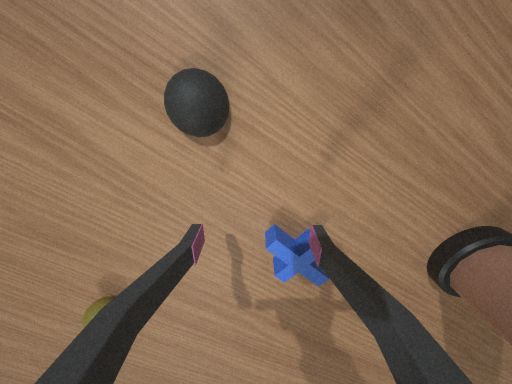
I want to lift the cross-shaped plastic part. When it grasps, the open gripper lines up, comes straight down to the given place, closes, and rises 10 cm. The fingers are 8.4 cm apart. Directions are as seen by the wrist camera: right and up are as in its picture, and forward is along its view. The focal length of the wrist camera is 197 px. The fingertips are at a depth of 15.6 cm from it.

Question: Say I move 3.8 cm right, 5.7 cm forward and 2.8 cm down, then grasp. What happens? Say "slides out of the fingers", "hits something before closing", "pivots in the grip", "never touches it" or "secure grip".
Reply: secure grip

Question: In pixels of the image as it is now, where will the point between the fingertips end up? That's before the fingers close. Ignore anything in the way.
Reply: (291, 248)

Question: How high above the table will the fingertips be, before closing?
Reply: 0.9 cm

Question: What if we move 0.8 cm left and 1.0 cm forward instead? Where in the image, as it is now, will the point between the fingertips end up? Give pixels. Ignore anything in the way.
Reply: (247, 230)

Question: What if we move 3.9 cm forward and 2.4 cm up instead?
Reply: (256, 200)

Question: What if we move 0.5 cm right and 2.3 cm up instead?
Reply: (263, 204)

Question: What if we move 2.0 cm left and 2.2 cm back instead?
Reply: (227, 240)

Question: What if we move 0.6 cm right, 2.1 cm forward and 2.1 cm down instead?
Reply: (262, 252)

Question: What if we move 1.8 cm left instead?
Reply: (233, 233)

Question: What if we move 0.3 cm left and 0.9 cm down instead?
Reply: (252, 244)
